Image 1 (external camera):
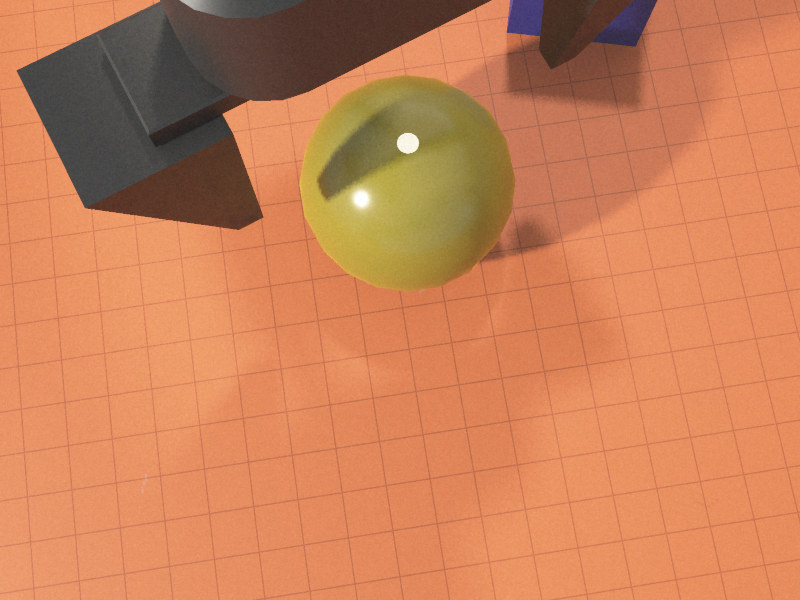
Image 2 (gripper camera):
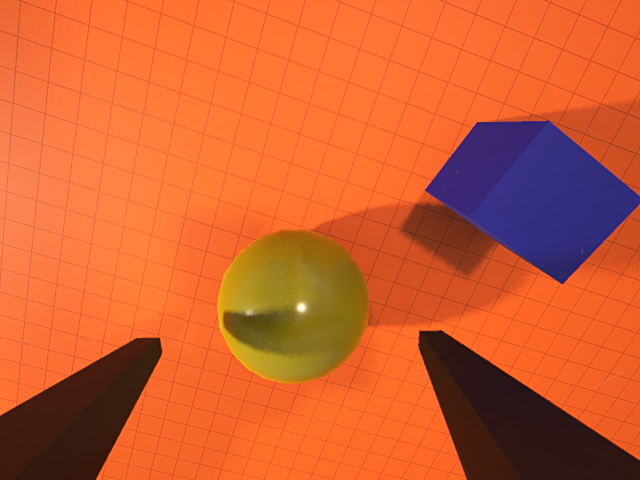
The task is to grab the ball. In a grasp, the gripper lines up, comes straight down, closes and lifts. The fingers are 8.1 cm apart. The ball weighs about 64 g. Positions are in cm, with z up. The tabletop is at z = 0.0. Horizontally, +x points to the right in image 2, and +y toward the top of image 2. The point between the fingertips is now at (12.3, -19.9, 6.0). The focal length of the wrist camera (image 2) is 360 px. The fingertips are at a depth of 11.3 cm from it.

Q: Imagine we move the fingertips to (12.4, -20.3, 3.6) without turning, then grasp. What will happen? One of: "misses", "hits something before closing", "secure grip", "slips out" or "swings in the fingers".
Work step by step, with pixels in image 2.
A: Open fingertips: (191, 317) and (404, 312)
Their height above the table: 3.6 cm
Way in: clear.
The fingers overlap it by 2.3 cm from their tips.
Width at the pads: 5.6 cm
Once gripped, the pads press on it about 10° from head-on.
Weight: about 64 g
Center of mass: (294, 303), 0.2 cm horizontally from the middle of where it's gripped
The pads can hold that.
Answer: secure grip

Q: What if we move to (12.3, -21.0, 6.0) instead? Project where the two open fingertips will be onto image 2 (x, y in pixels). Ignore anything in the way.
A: (165, 373) and (415, 367)
